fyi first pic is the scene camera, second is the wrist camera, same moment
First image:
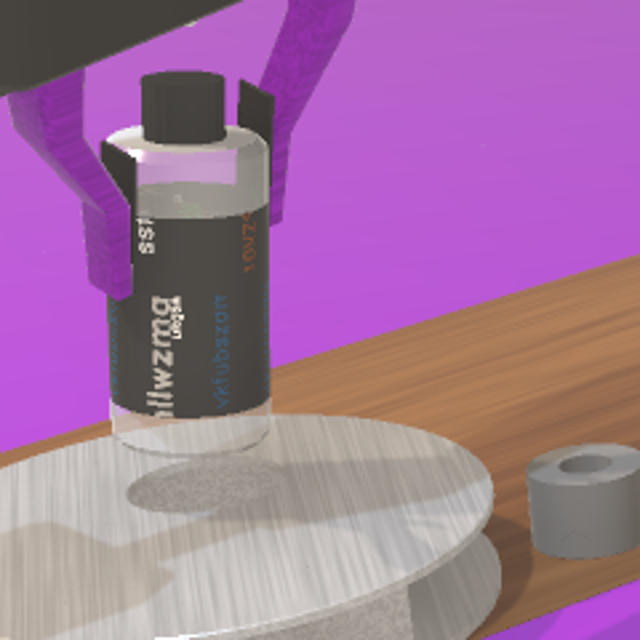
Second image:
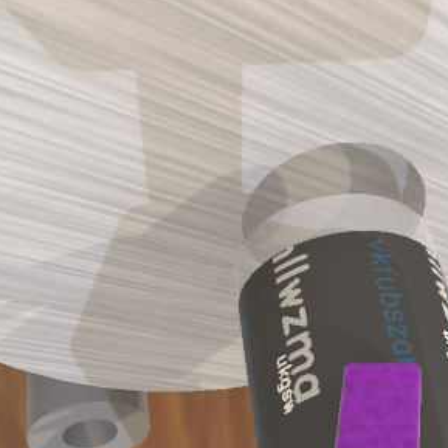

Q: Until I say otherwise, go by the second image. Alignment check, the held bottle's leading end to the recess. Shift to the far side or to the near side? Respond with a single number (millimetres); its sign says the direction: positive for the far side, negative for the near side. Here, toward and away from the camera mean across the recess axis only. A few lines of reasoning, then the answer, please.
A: The second image: leading end at (333,251), recess at (337,217)
The first image: leading end at (191,437), recess at (205,483)
Let g be the gap along the axis, d the offset away from the second image's camera, and s the offset to the right in the second image
s ≈ -2.7 mm
In the second image it looks 5.6 mm out along the axis: 0.71 g + 0.7 d + 0.01 s = 5.6
In the first image it looks 10.5 mm out along the axis: 0.95 g + 0.24 d + 0.22 s = 10.5
Solving: g = 13.0 mm, d = -5.1 mm
=> 5.1
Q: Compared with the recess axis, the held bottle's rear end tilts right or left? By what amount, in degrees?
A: left, 5°
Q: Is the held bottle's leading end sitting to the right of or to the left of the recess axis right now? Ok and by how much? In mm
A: left, 2.7 mm
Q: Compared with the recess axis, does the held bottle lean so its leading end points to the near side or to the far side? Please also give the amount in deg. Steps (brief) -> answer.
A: If it were straight, the held bottle would be seen about 48° from end-on
It's seen about 53° from end-on
Its rear end leans 53 - 48 = 5° to the far side, so its leading end points to the near side
=> near side, 5°
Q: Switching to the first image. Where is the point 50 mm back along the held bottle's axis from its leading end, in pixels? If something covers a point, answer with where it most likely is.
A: (186,209)
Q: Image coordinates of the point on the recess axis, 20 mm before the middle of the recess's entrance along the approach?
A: (192,398)
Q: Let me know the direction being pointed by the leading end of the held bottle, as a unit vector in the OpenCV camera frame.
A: [-0.01, 0.88, 0.48]
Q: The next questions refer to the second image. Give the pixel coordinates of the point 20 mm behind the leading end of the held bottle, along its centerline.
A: (354,346)
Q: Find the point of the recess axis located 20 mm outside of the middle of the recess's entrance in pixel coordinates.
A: (363,292)
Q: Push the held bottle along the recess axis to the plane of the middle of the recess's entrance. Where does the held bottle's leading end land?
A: (317,203)
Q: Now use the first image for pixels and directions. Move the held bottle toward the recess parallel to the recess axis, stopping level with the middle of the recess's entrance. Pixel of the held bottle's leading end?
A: (200,493)
